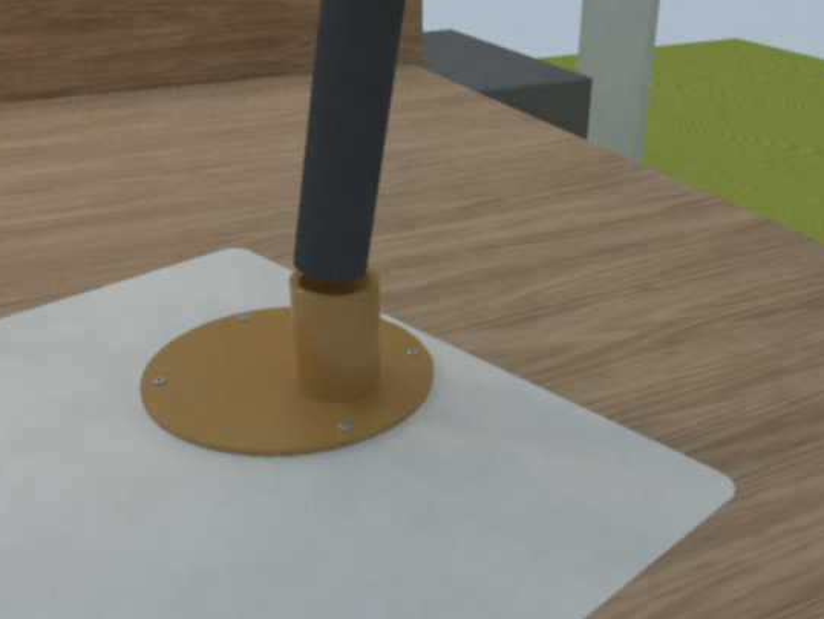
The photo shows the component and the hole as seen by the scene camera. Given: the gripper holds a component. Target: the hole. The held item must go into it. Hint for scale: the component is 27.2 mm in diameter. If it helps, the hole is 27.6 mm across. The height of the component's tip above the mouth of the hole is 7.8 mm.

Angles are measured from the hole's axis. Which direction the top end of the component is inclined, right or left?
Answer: It is inclined to the right.
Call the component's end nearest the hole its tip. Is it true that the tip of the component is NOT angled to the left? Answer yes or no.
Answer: no
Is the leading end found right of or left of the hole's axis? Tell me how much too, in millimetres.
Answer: Left, 1.5 mm
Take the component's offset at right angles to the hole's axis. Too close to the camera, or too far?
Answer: Too close.
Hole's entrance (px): x=334, y=277
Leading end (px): x=330, y=266
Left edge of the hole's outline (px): x=298, y=278
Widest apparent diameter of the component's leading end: 74 px
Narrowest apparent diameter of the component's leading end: 29 px
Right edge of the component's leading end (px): x=366, y=269
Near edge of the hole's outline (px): x=335, y=292
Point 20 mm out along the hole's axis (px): x=332, y=227
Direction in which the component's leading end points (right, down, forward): [-0.16, 0.88, 0.45]
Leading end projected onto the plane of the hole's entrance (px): x=330, y=285
